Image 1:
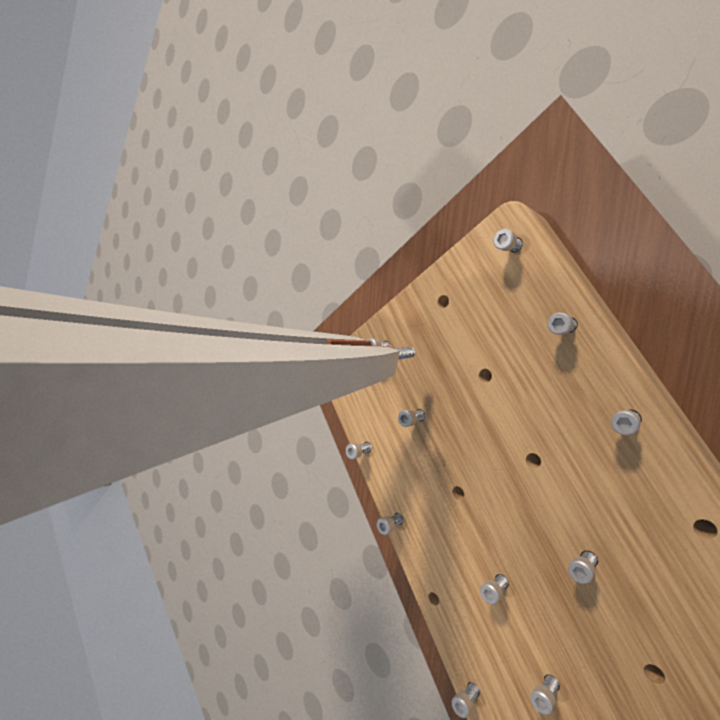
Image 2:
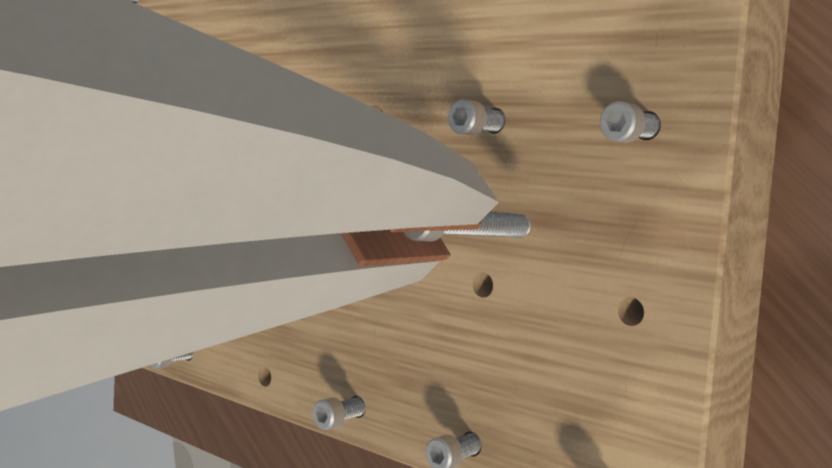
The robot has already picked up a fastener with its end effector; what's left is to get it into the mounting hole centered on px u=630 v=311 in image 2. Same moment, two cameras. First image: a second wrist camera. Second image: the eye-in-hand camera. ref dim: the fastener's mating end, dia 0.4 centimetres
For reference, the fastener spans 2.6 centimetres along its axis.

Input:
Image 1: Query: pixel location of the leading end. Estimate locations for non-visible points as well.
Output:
(410,352)
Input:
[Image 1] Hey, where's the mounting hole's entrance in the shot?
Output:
(443,301)
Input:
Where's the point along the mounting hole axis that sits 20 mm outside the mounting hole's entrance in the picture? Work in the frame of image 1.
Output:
(412,296)
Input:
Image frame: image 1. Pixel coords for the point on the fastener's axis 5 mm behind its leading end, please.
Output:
(402,353)
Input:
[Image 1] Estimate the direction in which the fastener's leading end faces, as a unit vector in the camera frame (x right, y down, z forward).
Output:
[0.68, -0.08, 0.73]
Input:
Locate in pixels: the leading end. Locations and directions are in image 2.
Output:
(521,226)
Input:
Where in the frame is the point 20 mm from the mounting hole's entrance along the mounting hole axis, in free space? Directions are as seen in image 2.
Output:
(567,323)
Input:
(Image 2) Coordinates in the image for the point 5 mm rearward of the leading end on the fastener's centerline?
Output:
(502,224)
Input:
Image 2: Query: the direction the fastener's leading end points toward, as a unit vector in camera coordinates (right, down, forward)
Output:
[0.67, 0.03, 0.74]
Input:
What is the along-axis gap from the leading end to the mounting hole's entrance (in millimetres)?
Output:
14.5
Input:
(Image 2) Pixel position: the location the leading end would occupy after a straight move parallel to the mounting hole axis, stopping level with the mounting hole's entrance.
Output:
(568,224)
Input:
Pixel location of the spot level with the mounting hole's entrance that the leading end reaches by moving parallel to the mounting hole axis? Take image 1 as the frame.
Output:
(433,352)
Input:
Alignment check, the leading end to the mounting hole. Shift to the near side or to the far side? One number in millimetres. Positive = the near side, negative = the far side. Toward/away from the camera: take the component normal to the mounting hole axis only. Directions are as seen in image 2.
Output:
10.1
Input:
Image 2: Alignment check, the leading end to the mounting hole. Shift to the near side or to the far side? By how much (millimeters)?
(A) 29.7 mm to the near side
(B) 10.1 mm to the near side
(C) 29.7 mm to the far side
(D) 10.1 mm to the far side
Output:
B
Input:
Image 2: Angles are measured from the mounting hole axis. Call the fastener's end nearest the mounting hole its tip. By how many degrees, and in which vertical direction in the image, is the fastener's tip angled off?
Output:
3° down
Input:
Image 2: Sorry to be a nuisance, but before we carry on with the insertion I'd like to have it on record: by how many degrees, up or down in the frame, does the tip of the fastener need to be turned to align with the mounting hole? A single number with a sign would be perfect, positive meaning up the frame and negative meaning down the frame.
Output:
+3°
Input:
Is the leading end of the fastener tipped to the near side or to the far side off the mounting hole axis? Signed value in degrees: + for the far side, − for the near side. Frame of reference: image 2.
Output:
-1
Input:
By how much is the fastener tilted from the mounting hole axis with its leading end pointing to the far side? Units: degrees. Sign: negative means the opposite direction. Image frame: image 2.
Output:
-1
